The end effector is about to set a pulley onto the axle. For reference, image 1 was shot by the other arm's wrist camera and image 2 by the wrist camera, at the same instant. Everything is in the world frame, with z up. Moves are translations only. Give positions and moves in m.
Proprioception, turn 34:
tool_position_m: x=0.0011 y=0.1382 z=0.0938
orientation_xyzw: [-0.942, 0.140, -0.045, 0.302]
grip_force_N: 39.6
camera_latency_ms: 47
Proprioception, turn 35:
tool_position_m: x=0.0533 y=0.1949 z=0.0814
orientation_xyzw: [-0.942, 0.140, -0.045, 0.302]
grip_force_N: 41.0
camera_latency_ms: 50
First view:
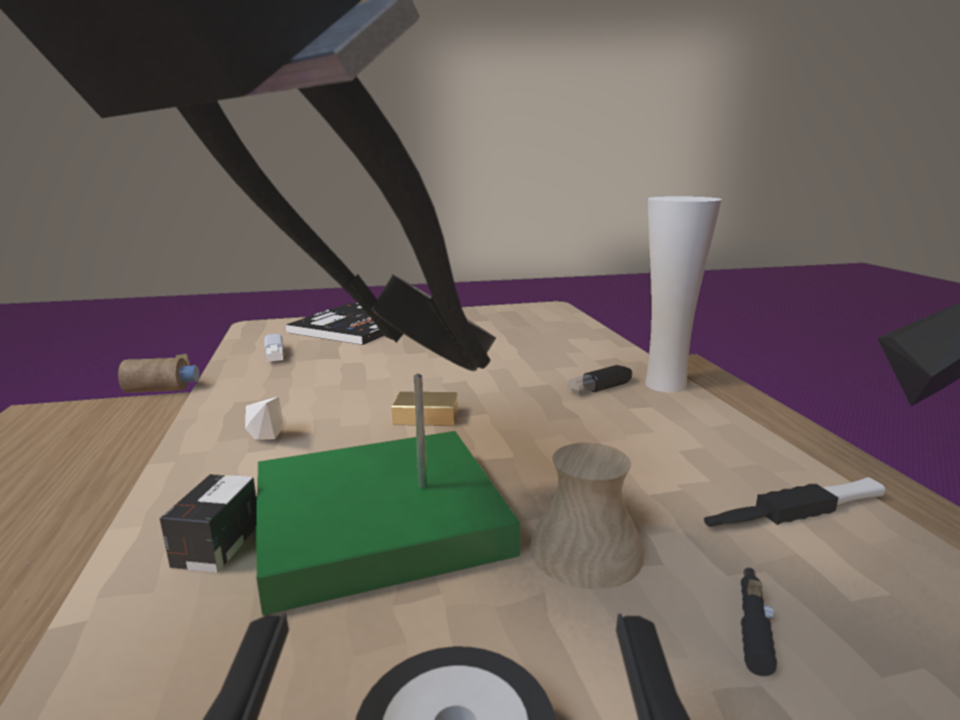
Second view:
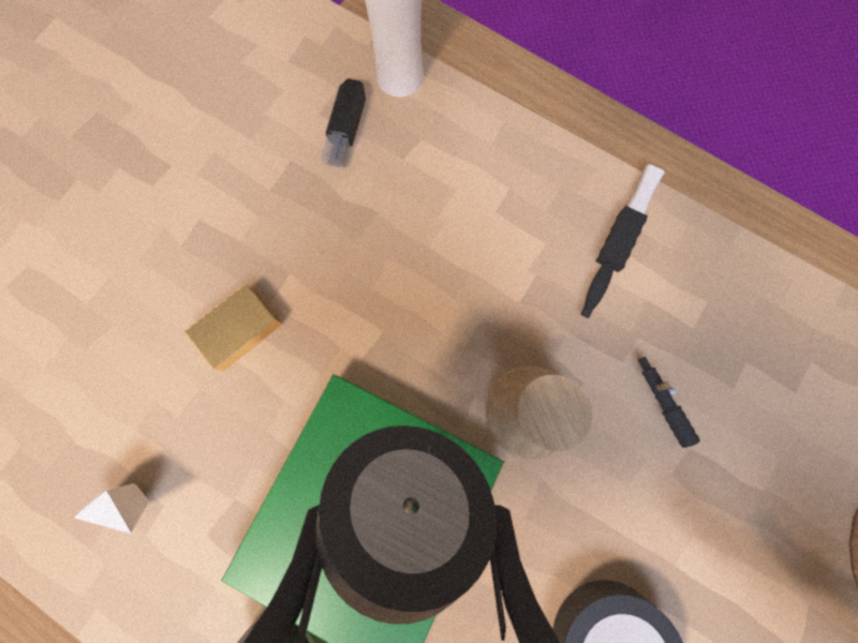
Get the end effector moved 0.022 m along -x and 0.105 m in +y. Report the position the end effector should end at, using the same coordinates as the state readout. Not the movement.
x=0.0313 y=0.2999 z=0.0814
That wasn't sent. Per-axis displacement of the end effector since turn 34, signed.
x=0.0522 y=0.0567 z=-0.0124
